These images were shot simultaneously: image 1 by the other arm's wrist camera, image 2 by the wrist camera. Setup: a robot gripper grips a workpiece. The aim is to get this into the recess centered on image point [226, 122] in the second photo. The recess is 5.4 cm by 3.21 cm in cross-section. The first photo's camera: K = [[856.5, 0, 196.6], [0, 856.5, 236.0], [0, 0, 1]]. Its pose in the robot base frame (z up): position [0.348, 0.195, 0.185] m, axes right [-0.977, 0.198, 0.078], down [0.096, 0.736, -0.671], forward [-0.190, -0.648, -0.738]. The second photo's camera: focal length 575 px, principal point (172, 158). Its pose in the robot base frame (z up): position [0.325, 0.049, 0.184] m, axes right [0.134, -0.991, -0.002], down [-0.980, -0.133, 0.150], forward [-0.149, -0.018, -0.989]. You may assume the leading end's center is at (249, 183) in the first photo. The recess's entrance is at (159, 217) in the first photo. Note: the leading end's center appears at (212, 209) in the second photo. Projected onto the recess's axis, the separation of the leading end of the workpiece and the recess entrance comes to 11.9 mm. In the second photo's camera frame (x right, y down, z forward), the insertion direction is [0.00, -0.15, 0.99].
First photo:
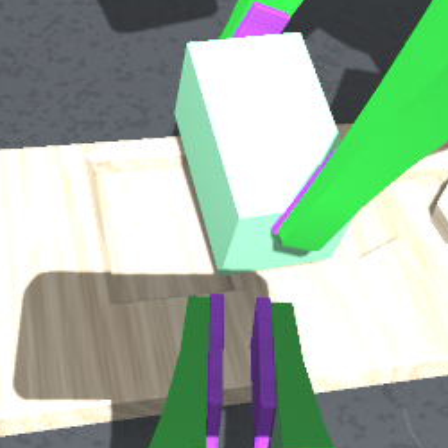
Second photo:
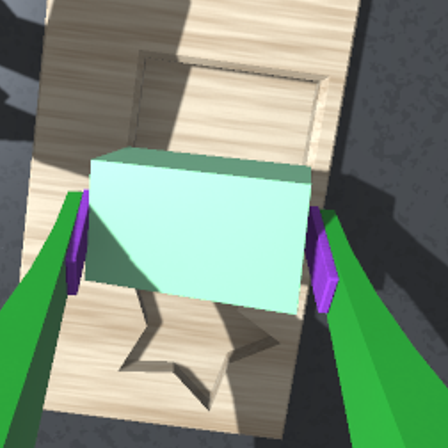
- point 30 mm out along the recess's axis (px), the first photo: (164, 137)
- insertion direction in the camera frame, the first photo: [-0.08, 0.67, 0.74]
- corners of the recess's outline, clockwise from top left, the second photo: (144, 57), (322, 81), (304, 185), (131, 161)
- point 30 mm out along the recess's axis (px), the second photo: (236, 132)
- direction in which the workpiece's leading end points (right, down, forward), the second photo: [0.23, -0.12, 0.96]
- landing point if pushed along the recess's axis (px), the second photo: (209, 199)
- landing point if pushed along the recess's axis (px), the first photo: (244, 213)
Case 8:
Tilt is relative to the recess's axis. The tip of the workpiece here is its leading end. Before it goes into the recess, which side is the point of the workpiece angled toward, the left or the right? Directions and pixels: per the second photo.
It's angled toward the right.
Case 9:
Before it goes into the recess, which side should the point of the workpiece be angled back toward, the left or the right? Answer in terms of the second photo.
It should be angled back toward the left.
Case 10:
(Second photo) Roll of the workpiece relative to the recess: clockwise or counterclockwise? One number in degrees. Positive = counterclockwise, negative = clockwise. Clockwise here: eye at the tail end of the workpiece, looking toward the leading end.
+3
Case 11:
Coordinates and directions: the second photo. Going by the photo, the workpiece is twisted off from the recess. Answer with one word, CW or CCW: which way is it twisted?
CCW
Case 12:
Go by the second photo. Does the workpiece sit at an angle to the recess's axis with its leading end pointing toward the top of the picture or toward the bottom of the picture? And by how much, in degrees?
down, 1 deg
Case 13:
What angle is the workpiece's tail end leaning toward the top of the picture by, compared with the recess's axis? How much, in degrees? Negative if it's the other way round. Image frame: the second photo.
+1
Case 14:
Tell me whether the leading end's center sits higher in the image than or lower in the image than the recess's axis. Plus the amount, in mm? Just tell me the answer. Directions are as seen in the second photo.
lower, 24.2 mm
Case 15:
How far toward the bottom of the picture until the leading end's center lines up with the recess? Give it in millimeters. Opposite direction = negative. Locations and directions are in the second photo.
-24.2
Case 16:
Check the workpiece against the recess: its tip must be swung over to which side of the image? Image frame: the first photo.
Right
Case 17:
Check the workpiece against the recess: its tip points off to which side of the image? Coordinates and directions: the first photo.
Left
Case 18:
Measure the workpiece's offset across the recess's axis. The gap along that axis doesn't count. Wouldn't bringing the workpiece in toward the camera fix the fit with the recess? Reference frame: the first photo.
Yes
